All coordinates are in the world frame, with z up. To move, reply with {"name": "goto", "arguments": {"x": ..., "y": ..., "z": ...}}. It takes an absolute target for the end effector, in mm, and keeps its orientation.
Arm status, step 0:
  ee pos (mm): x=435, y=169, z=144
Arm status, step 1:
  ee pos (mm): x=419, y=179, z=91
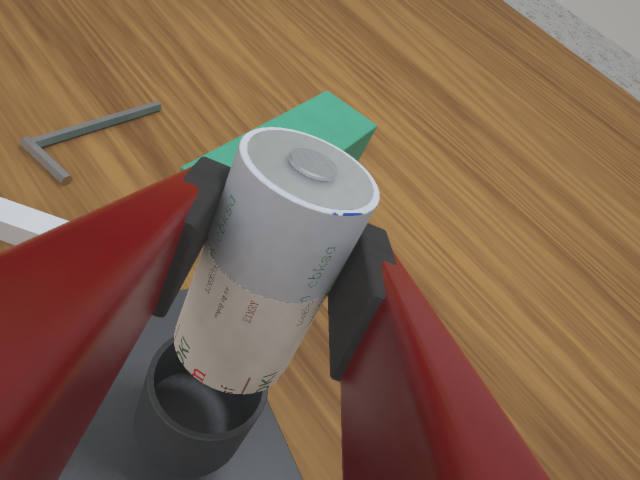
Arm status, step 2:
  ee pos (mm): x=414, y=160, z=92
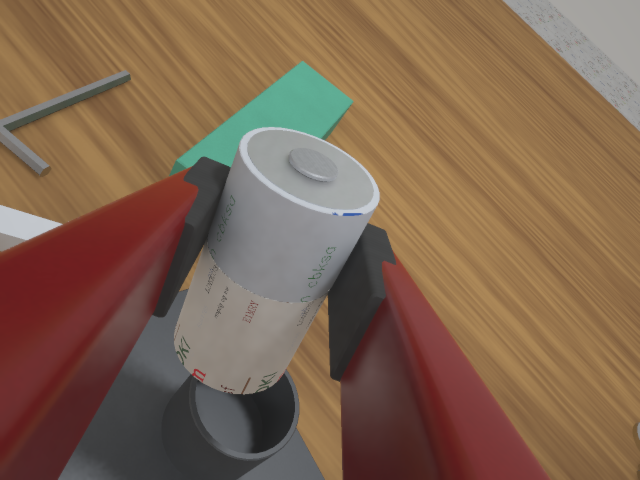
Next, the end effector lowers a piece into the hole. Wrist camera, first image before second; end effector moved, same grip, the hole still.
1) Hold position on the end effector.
{"name": "goto", "arguments": {"x": 414, "y": 160, "z": 92}}
